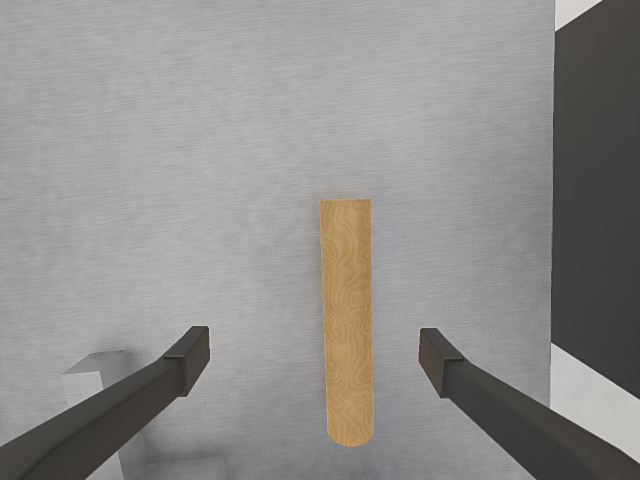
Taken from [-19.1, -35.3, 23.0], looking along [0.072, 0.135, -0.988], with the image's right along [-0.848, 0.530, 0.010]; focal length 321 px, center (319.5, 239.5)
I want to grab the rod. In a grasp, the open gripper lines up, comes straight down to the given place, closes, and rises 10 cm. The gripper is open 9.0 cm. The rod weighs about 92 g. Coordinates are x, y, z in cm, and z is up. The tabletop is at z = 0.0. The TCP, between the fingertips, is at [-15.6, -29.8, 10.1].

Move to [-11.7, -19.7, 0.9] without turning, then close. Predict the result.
It's held firmly, and lifts cleanly.
